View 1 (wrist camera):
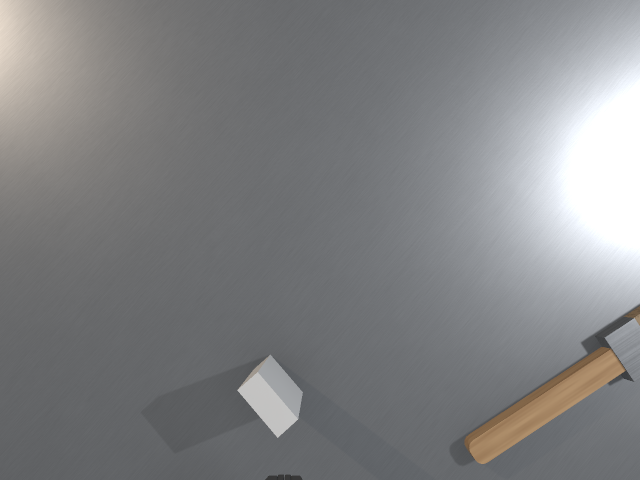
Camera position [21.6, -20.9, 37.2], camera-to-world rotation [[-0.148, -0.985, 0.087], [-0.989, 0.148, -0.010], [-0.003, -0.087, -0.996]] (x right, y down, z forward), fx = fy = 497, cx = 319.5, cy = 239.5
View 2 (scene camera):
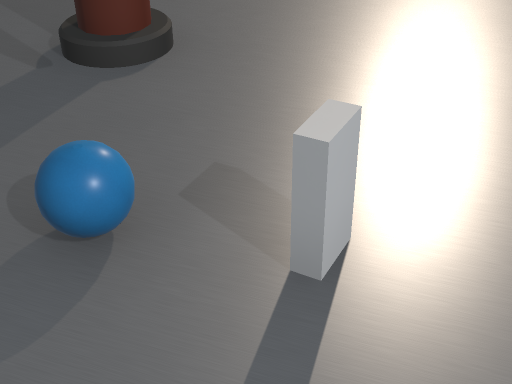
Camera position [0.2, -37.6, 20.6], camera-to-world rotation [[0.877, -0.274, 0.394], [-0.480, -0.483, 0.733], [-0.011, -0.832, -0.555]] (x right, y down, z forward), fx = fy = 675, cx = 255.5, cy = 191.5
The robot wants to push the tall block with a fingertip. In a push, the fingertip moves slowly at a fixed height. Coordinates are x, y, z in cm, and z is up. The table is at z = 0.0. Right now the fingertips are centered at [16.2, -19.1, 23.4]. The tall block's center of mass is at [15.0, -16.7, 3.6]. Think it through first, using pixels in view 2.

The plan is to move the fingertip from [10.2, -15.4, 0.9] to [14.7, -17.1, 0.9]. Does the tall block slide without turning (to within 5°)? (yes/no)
Center of mass: [324, 190]
Path: [218, 254] to [320, 244]
Looking along the push, its line passes 0.5 cm right of the center of mass.
Pushing on the right turns it counterclockwise.
Answer: no
